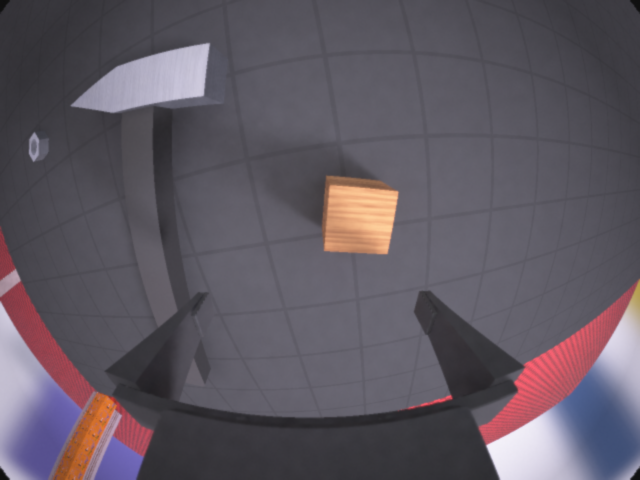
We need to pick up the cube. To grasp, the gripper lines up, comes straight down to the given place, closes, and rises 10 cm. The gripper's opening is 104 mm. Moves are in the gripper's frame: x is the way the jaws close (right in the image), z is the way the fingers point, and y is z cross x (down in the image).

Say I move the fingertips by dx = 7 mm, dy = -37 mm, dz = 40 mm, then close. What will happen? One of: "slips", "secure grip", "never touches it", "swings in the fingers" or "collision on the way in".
secure grip
